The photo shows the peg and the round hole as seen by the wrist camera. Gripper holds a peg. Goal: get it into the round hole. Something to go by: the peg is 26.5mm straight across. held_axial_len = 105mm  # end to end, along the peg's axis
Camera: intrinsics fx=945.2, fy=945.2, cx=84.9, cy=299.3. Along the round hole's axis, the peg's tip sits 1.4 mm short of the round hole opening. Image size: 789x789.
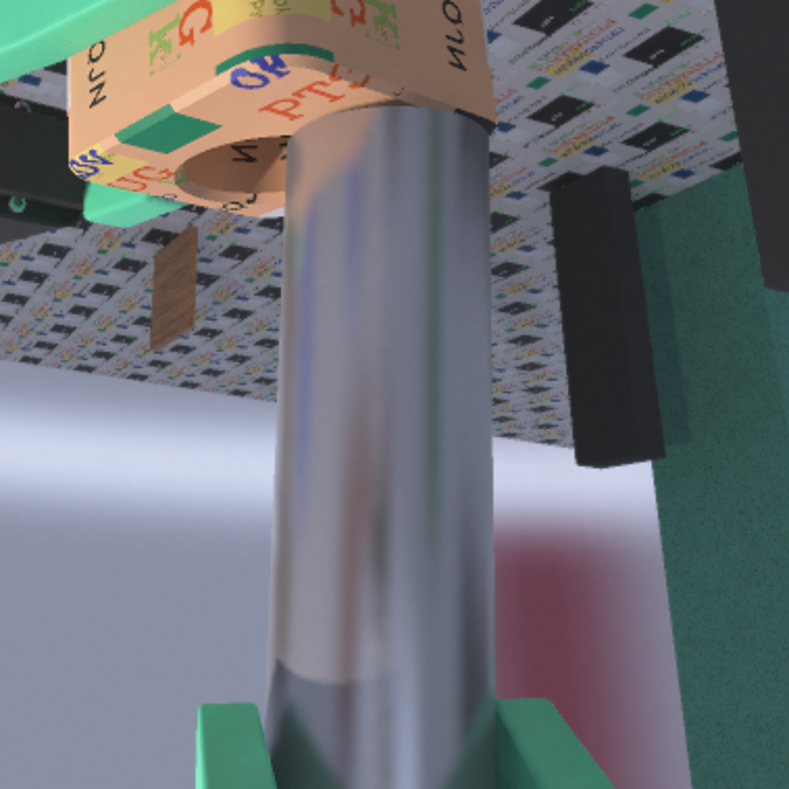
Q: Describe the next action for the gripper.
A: Swing the peg's tail end 5° right, pivoting on its tip. Shift the peg 16.0 mm left and 9.9 mm away from the camera. Then slide it straight in.
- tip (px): (384, 146)
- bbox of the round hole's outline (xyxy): [183, 139, 363, 201]
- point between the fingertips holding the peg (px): (367, 777)
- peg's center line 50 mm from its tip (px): (379, 518)
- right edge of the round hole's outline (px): (363, 163)
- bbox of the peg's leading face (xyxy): [287, 106, 488, 180]
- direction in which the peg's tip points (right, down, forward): [0.08, -0.97, 0.22]
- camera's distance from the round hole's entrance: 14.8 cm
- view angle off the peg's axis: 68°
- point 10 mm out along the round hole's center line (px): (275, 236)
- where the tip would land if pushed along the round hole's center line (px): (384, 137)
